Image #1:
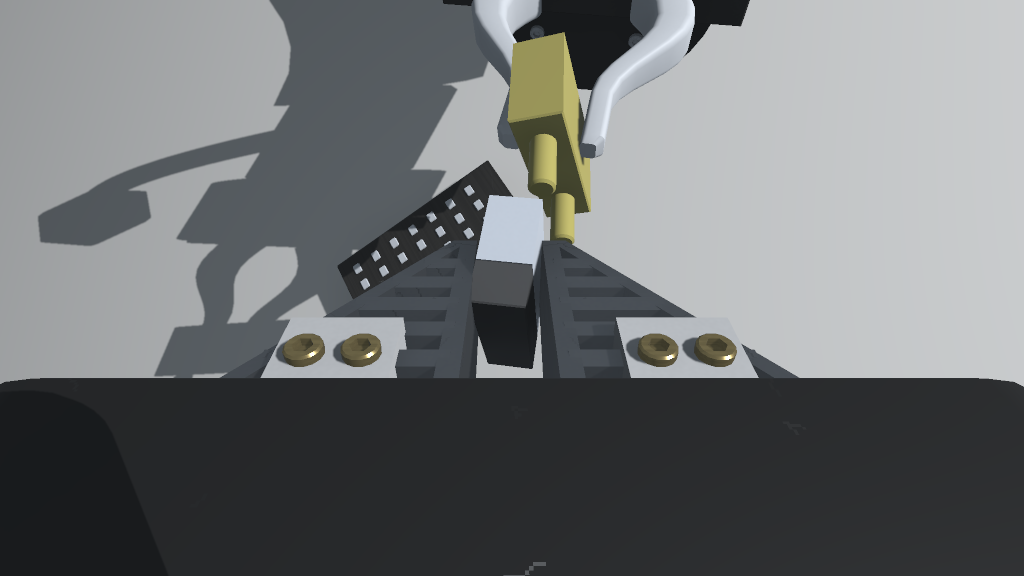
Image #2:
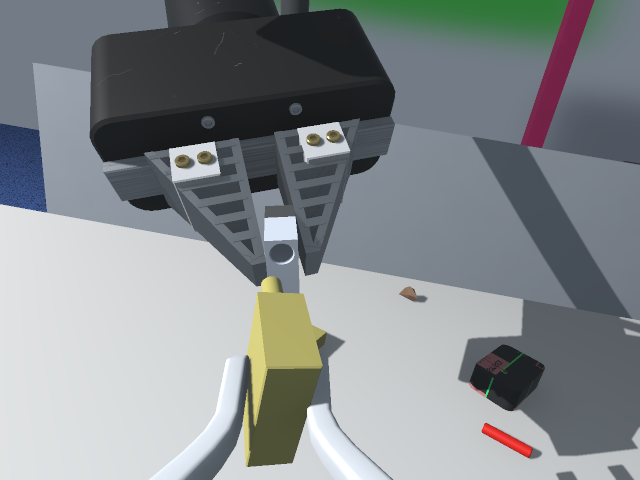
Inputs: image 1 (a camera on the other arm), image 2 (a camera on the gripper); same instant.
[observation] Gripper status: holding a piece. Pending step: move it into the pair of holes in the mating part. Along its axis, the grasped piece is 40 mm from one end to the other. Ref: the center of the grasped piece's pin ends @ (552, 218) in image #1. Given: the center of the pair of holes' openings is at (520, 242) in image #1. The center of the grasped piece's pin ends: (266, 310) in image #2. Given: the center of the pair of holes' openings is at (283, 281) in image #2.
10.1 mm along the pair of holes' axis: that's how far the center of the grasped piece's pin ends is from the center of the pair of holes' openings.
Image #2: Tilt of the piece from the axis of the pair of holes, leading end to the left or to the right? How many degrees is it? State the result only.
left, 6 degrees

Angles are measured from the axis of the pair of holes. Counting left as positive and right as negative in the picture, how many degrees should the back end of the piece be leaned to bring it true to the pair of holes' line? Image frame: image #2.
6°

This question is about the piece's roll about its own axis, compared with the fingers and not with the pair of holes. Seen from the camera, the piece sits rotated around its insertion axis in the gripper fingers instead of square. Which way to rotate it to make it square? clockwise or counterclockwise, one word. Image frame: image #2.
counterclockwise

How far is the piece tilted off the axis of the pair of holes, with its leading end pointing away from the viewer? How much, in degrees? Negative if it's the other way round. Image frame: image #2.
+1

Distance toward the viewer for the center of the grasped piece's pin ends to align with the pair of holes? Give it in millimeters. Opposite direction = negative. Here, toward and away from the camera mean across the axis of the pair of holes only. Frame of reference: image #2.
+4

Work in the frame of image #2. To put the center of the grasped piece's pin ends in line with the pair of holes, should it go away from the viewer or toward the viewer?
toward

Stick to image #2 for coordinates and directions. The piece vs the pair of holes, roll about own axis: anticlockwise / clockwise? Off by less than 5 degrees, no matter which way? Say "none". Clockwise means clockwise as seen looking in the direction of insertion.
clockwise

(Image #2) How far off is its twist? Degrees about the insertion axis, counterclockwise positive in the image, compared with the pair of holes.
-12

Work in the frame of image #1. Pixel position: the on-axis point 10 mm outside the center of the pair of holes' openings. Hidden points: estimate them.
(526, 206)

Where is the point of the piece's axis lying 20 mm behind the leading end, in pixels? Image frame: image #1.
(554, 154)

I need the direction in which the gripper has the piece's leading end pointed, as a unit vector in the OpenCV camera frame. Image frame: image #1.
[-0.05, 0.89, -0.45]

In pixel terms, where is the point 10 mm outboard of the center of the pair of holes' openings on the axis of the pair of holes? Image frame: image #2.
(284, 300)

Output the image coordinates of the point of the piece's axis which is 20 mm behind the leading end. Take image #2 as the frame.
(272, 357)

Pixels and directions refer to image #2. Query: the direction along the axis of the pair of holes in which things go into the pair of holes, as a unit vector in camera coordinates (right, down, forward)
[-0.09, -0.56, 0.83]

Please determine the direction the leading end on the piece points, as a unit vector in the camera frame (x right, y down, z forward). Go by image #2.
[-0.19, -0.54, 0.82]

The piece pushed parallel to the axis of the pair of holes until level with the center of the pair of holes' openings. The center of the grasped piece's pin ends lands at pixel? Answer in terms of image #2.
(266, 290)

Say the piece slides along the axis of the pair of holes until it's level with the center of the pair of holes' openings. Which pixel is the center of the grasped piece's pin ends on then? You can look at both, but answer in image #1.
(547, 253)

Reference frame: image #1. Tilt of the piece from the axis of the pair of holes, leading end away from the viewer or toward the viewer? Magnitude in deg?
0 degrees
